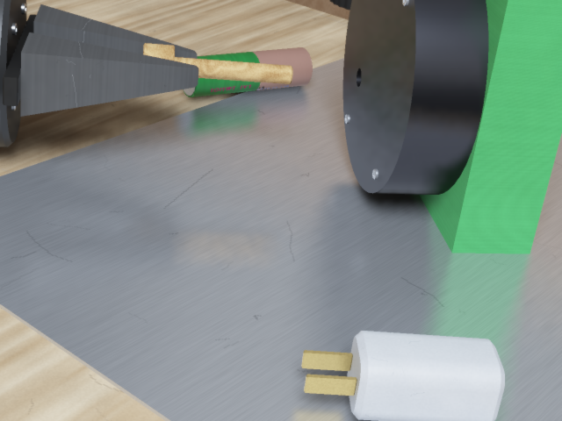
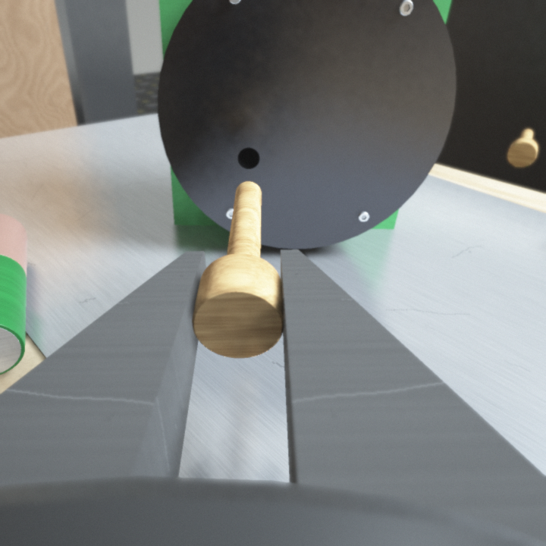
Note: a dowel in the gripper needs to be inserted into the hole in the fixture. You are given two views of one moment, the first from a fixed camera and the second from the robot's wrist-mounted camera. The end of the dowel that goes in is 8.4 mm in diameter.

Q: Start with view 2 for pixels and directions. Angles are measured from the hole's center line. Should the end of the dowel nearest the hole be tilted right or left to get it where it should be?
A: left
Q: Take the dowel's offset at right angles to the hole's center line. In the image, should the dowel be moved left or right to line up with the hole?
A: Right
